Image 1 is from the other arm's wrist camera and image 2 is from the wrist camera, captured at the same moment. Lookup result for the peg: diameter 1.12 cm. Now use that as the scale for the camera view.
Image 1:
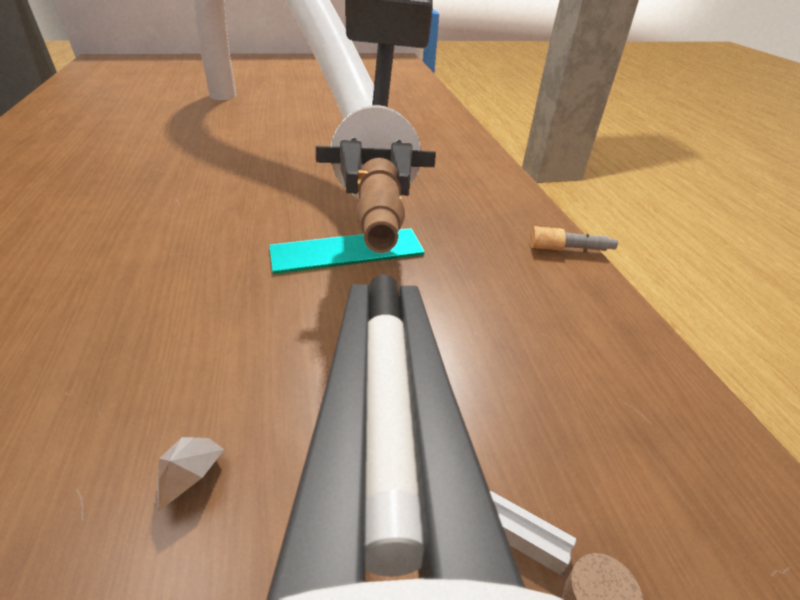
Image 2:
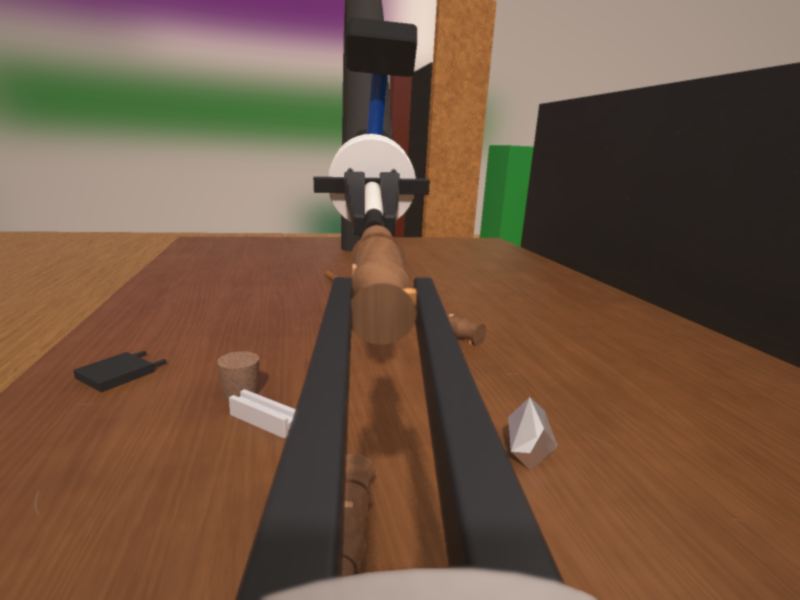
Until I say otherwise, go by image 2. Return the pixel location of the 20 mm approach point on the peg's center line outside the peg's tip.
(375, 242)
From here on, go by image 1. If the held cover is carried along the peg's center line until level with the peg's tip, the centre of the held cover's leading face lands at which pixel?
(382, 275)
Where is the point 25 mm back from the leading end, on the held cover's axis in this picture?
(380, 215)
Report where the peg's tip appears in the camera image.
(383, 287)
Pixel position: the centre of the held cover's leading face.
(381, 237)
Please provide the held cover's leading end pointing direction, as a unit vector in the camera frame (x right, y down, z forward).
[0.05, 0.55, -0.83]
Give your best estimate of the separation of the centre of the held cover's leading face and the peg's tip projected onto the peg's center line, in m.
0.0330 m
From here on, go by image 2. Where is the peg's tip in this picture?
(374, 230)
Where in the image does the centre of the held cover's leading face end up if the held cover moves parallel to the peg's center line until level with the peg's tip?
(375, 221)
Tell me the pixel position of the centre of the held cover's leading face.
(376, 240)
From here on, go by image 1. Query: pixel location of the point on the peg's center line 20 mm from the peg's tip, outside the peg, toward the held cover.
(382, 262)
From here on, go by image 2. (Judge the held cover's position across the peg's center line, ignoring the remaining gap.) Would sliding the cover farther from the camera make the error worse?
No
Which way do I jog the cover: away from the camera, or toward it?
away
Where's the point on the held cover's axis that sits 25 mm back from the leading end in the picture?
(378, 258)
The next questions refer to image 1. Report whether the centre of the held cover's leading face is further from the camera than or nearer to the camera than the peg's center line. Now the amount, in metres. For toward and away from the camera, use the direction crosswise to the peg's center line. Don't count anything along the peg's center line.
nearer, 0.0052 m
